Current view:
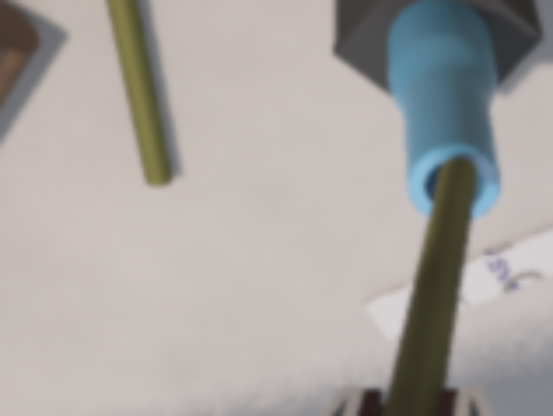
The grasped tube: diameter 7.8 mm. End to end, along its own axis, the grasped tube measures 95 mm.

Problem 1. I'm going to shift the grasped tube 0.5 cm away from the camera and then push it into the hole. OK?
No. Tilt the grasped tube's rear end 7 degrees right and 12 degrees away from the camera, pivoting on its tip. Then make that move, and push it straight in.
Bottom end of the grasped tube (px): (459, 174)
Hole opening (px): (454, 186)
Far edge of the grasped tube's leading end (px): (460, 193)
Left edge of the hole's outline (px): (424, 189)
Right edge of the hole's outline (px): (484, 183)
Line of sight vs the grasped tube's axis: 22 degrees
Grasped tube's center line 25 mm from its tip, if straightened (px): (467, 250)
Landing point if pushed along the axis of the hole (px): (458, 166)
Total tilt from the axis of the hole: 14 degrees
